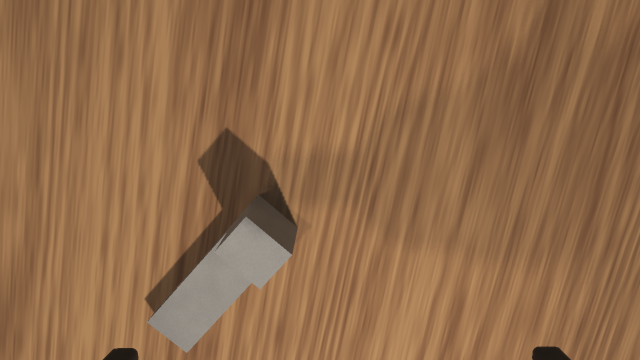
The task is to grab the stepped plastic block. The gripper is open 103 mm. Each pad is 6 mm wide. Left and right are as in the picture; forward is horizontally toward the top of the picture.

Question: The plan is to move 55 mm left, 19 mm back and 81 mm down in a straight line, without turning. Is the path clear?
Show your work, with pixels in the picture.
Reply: Path of the gripper's tip: [333, 355] to [204, 287]
Height above the table: 149 mm to 67 mm
Nothing is in the way.
Answer: Yes.
